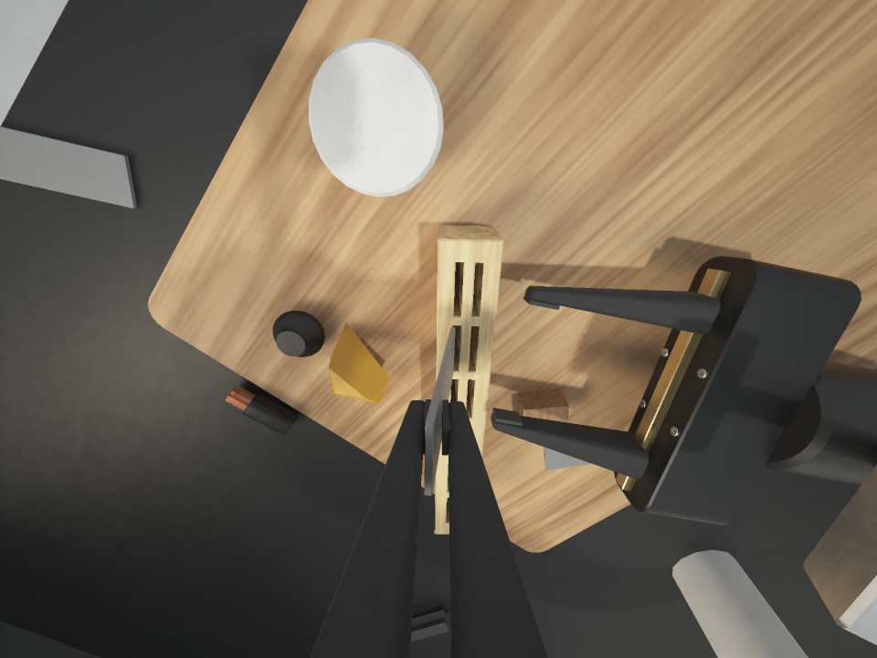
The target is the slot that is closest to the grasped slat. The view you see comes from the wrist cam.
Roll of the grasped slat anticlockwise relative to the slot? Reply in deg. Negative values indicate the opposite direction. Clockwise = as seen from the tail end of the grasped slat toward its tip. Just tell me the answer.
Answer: -1
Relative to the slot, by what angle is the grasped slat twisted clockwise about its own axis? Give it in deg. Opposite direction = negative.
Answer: 1
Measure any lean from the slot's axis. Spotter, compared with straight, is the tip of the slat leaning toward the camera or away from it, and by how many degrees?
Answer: Away from the camera, 8°
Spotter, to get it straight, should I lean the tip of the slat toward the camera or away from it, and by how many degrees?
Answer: Toward the camera, 8°
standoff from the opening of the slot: 2 mm
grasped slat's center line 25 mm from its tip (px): (447, 371)
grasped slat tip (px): (452, 350)
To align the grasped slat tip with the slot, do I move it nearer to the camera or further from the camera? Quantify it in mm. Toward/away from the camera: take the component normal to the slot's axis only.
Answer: 1 mm further
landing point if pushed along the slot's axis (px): (452, 349)
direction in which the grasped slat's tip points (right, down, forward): [0.12, -0.32, 0.94]
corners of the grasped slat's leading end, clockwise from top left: (450, 327), (455, 327), (453, 373), (448, 373)
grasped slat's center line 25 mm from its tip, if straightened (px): (453, 377)
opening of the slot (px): (456, 349)
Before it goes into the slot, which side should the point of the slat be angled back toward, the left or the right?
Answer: It should be angled back toward the left.
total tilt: 10°
